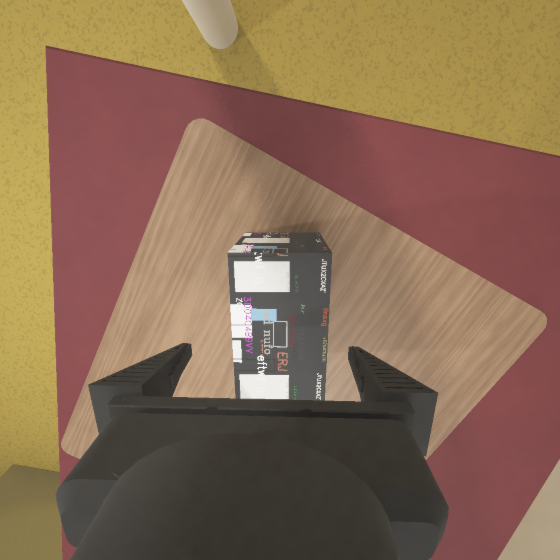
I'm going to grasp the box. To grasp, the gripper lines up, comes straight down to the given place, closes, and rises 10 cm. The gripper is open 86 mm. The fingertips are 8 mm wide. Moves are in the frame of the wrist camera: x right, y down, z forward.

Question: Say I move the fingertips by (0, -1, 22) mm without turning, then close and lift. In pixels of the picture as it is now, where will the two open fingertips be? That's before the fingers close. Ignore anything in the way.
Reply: (201, 339) and (340, 341)

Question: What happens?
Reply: The fingers miss it, and close on air.
